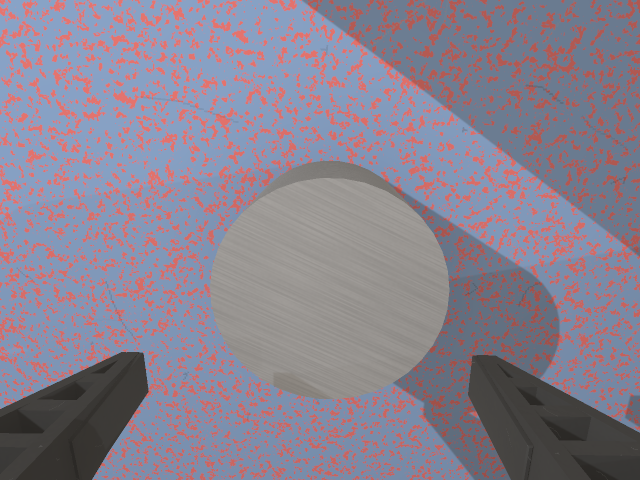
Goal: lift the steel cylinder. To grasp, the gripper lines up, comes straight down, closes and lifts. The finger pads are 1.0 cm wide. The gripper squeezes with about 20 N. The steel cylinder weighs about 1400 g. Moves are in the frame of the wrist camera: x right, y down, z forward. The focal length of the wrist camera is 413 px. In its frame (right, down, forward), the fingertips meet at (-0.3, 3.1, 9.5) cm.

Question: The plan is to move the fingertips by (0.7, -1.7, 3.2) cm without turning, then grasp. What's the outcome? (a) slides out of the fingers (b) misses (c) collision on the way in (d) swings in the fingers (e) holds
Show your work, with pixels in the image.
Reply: Open fingertips: (212, 284) and (454, 286)
Their height above the table: 3.9 cm
Way in: clear.
The fingers overlap it by 1.0 cm from their tips.
Width at the pads: 6.6 cm
Once gripped, the pads press on it head-on.
Weight: about 1400 g
Center of mass: (328, 267), 0.0 cm horizontally from the middle of where it's gripped
The pads can hold that.
Answer: e

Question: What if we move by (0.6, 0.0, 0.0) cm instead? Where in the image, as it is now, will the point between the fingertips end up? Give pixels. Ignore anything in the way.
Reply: (331, 373)

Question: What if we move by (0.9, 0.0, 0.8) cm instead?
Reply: (344, 363)

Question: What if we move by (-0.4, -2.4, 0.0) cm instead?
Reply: (288, 267)

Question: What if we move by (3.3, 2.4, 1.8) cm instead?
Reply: (429, 440)

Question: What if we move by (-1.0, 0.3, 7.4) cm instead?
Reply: (289, 323)

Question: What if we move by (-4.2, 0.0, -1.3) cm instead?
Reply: (93, 394)

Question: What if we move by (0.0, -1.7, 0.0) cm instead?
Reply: (306, 300)

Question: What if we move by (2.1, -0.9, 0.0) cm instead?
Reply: (399, 333)
